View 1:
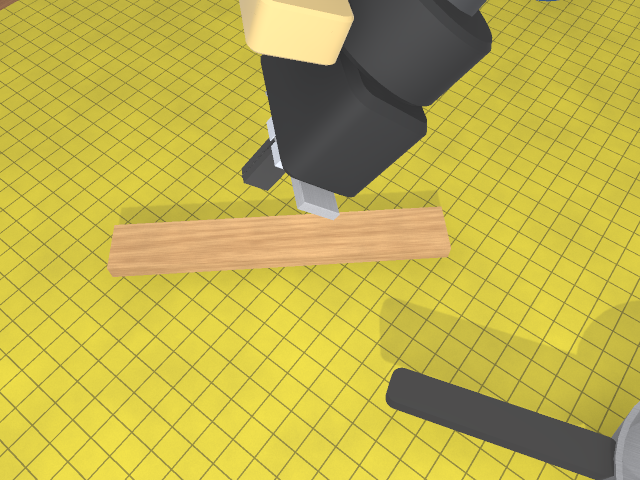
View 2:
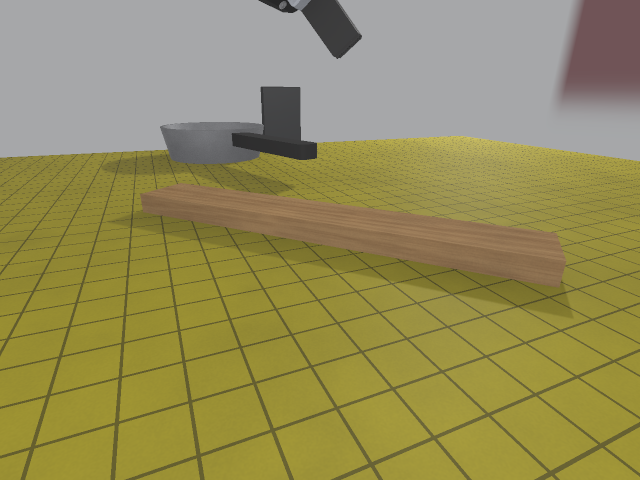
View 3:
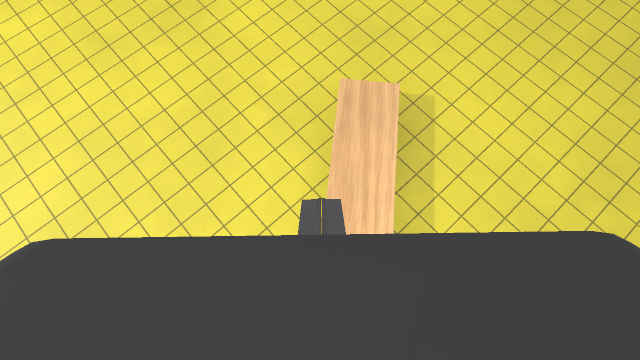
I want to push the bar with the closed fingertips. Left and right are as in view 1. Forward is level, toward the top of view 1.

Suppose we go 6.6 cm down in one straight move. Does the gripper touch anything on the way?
No
